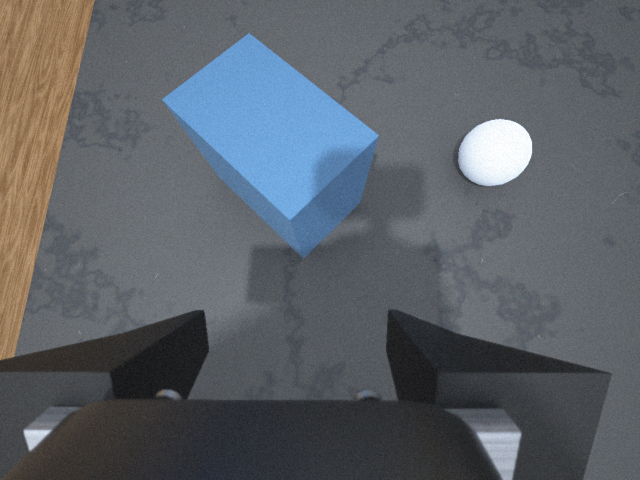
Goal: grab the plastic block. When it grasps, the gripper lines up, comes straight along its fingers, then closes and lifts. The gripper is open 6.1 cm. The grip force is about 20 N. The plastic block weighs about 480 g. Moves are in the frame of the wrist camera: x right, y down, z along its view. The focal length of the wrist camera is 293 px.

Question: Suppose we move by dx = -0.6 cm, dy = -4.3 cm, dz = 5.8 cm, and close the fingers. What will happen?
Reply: It slips out as the fingers close.
